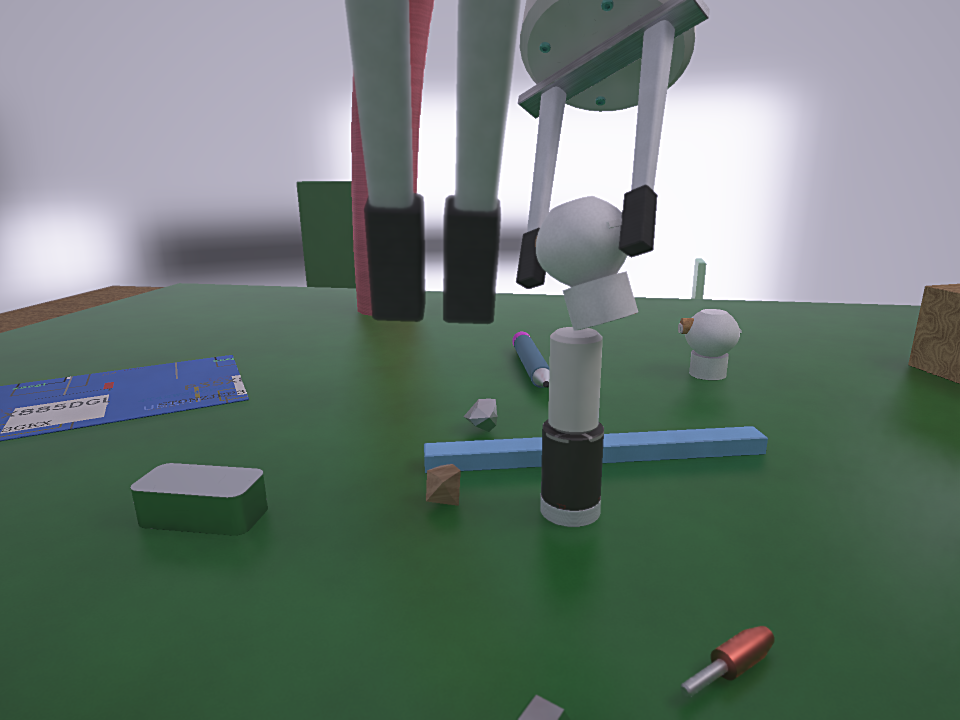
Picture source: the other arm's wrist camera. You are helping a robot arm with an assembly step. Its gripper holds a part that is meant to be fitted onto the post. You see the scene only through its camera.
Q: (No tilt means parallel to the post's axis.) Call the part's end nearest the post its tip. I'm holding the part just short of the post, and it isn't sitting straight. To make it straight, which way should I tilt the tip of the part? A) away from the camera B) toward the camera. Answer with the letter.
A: A
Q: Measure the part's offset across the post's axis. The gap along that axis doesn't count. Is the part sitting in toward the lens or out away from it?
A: in
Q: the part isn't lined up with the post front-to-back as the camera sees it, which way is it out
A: forward, toward the camera
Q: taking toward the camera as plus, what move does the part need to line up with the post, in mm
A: -9.2 mm
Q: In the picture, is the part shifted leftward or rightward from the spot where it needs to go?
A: It's shifted rightward.
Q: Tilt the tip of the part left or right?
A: Left
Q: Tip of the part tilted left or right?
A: Right
